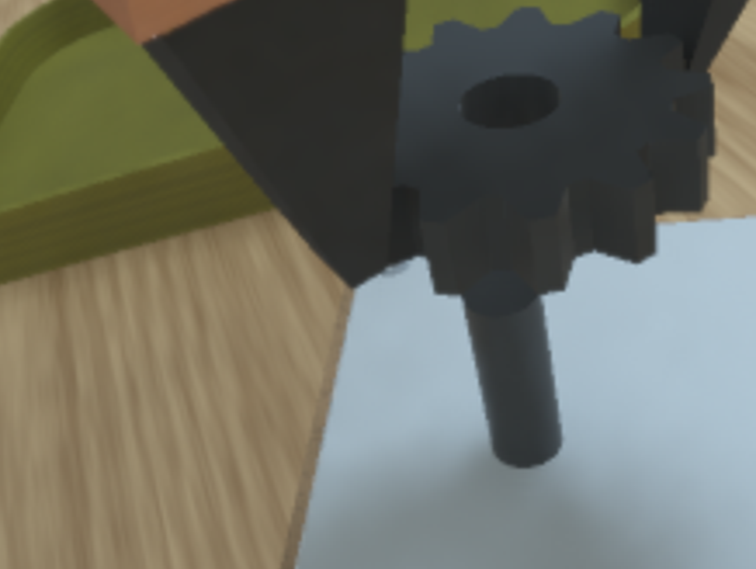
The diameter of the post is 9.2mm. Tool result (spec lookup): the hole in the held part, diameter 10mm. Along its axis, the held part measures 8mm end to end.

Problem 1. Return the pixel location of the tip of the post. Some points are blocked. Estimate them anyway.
[500, 290]

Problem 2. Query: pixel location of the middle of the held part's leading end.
[519, 169]

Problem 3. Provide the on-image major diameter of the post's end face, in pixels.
80

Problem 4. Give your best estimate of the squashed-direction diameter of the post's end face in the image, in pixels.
51

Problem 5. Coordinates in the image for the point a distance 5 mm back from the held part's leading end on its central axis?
[513, 127]

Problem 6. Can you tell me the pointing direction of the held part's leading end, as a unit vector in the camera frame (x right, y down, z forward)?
[0.14, 0.77, 0.62]

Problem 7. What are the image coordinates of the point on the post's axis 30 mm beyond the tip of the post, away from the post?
[459, 60]

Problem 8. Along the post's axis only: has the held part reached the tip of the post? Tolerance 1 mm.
No

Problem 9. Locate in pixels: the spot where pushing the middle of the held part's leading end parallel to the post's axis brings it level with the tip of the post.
[542, 319]

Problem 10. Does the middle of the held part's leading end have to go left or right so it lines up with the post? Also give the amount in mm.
4.1 mm left

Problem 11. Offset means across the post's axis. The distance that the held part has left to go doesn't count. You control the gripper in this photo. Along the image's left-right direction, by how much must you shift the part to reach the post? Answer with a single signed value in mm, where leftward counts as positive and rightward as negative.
+4.1 mm

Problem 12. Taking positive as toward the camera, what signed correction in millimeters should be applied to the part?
-6.2 mm

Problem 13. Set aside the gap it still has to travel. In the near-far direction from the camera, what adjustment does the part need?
Move it farther from the camera.

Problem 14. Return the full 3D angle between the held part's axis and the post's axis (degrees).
1
